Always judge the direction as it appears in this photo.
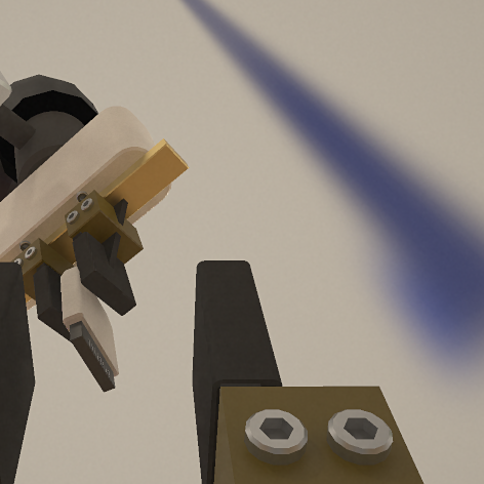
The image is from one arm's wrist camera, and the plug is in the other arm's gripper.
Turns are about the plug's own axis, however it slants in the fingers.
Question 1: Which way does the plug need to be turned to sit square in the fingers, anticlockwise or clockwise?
Anticlockwise
